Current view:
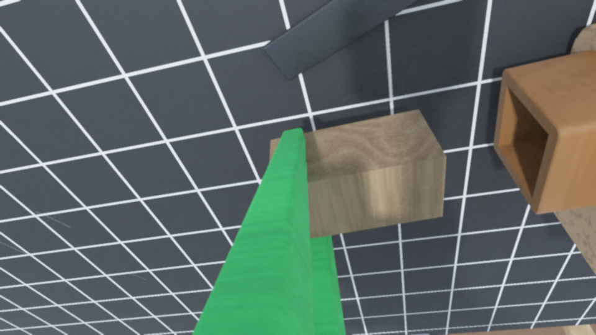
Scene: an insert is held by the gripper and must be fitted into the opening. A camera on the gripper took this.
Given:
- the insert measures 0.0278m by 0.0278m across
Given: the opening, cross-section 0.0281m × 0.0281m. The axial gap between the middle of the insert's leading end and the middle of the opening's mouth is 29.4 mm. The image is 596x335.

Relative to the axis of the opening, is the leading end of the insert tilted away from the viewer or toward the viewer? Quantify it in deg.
away, 5 degrees

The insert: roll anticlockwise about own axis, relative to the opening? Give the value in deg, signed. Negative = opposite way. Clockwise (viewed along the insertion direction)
2

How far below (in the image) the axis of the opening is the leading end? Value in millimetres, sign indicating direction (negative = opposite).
1.5

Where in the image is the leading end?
(430,162)

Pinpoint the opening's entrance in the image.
(519,141)

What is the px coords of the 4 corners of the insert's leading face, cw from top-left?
(418,109), (446,156), (442,216), (418,166)

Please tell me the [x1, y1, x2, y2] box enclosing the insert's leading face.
[418, 109, 446, 216]

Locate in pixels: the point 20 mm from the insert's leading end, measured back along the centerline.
(374,172)

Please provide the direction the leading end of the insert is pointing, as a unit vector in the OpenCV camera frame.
[0.97, -0.19, -0.12]

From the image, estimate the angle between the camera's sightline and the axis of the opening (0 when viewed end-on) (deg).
69 degrees

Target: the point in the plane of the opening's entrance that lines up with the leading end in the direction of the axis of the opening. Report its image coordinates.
(520,145)

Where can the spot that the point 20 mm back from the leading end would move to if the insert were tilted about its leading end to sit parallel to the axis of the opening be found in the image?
(374,172)
